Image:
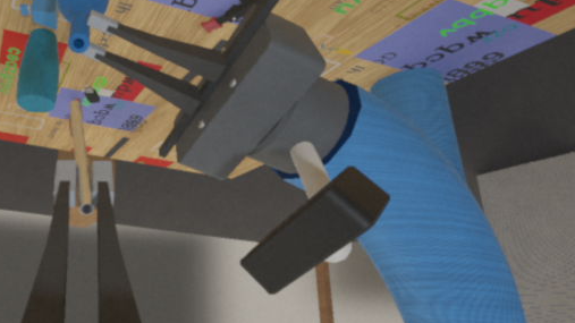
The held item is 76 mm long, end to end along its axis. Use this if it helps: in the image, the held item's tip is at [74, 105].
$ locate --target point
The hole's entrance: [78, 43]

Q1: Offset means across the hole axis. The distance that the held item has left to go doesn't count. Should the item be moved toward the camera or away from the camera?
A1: away from the camera
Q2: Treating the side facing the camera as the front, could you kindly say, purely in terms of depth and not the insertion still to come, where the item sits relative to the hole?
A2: In front of it
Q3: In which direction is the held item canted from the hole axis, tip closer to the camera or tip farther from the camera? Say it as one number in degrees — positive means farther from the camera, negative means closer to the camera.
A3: 7.6
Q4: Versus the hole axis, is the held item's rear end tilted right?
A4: yes
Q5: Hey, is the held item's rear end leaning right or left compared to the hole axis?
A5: right
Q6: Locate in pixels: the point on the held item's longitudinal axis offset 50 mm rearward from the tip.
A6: [82, 165]
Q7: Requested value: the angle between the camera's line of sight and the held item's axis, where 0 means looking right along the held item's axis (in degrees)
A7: 27.3°
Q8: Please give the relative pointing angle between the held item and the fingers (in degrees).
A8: 5.7°
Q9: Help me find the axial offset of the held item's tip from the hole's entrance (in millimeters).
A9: 67.1 mm
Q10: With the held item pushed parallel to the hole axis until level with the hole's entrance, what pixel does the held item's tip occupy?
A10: [80, 40]
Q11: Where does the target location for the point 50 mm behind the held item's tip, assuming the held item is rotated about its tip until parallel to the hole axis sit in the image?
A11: [68, 177]
